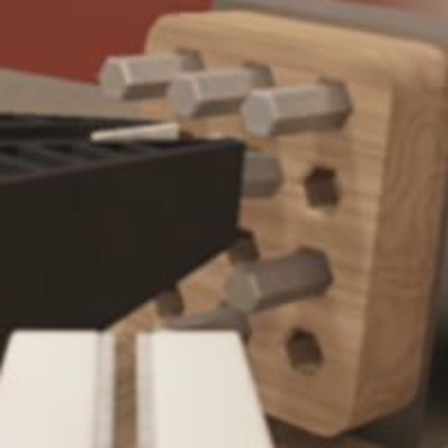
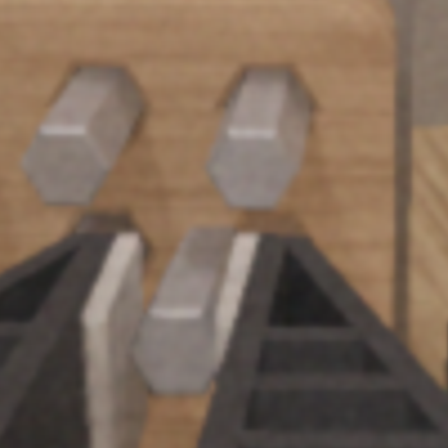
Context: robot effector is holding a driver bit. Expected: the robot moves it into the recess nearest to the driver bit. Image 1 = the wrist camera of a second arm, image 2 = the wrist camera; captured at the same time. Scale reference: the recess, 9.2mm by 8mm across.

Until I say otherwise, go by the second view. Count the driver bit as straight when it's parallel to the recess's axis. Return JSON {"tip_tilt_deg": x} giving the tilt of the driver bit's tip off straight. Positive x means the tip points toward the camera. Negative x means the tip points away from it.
{"tip_tilt_deg": -6}
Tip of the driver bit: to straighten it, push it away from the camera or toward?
Toward
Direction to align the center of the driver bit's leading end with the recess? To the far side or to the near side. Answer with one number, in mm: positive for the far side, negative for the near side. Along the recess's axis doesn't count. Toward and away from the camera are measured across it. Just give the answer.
+1.7
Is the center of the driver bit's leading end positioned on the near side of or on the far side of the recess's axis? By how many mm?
1.7 mm to the near side
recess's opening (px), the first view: (319, 190)
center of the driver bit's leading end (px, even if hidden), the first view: (267, 175)
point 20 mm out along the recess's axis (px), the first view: (249, 204)
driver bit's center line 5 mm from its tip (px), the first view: (250, 175)
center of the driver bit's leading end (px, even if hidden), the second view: (214, 261)
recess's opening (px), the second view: (269, 256)
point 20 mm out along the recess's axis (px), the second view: (254, 331)
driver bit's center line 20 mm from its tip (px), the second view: (191, 319)
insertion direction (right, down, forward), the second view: [0.00, -0.23, 0.97]
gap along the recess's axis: 9.6 mm
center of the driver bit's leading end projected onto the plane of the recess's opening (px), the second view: (223, 228)
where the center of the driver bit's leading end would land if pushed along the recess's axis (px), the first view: (300, 169)
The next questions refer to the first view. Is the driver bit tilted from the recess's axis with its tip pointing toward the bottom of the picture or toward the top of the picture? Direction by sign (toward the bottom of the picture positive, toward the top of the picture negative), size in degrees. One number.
+6
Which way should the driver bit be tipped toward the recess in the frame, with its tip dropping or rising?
rising
